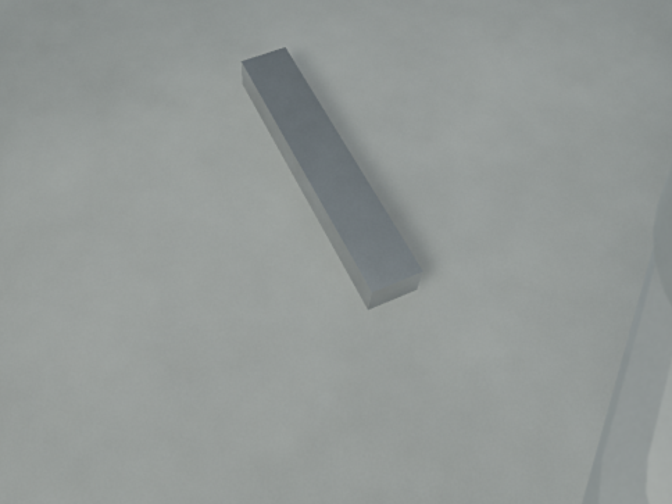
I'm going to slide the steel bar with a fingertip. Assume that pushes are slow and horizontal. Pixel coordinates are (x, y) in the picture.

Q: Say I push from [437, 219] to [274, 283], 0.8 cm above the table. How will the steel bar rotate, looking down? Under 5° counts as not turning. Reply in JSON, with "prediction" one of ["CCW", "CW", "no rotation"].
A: {"prediction": "CW"}
